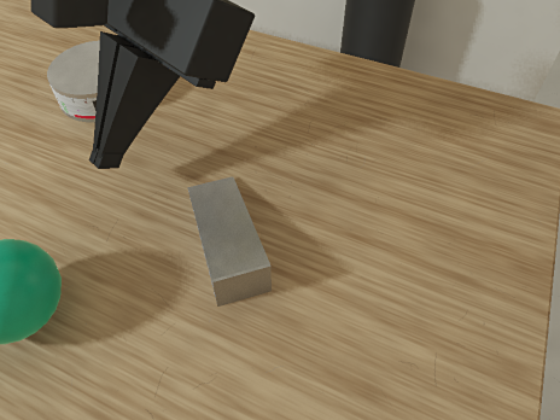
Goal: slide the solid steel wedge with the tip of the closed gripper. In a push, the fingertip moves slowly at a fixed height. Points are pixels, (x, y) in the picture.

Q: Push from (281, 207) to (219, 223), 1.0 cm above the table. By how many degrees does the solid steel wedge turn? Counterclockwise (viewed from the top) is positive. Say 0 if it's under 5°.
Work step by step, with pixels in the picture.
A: In the picture, it goes mostly left.
The center of mass is at (230, 244).
The push's line passes above the center of mass.
Pushing left, above the center of mass, turns it counterclockwise.
Answer: 32
